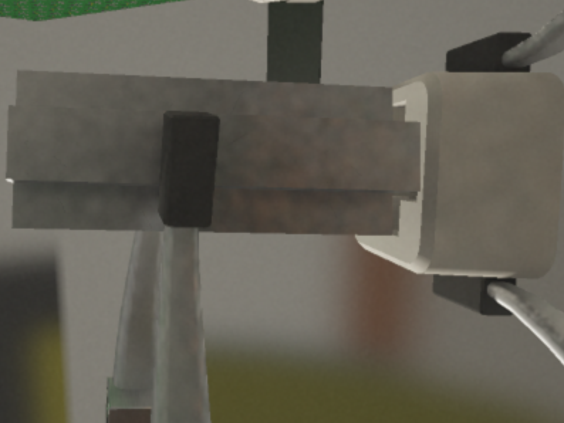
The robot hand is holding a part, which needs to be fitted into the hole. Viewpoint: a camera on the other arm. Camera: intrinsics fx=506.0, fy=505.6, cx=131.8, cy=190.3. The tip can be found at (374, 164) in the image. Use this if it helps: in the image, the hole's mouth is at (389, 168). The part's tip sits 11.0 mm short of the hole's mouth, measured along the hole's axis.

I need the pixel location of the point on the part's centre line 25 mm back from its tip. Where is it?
(272, 160)
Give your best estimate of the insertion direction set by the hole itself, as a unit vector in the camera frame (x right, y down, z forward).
[0.99, 0.03, -0.11]
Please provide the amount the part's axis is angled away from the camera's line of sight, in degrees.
59.6
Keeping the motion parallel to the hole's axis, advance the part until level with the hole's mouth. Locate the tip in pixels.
(422, 165)
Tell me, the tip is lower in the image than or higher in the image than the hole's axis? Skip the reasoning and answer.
Higher
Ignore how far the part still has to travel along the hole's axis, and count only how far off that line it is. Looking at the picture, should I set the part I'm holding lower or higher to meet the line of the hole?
lower
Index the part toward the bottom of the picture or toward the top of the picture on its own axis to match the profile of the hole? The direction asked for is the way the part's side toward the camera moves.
Down
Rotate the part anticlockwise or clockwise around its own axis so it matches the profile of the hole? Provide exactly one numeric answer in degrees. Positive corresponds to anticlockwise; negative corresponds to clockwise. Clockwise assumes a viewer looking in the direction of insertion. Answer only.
-5.4
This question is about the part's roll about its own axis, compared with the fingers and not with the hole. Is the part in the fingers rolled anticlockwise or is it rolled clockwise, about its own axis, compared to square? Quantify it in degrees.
16.1° anticlockwise
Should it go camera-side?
No.
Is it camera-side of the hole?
Yes.
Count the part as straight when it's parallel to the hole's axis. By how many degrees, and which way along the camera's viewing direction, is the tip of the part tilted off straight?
11.4° away from the camera
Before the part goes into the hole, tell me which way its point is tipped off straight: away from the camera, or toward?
Away
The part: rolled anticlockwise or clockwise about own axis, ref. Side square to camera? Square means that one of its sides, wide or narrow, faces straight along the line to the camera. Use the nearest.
Anticlockwise
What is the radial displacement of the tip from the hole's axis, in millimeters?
19.9
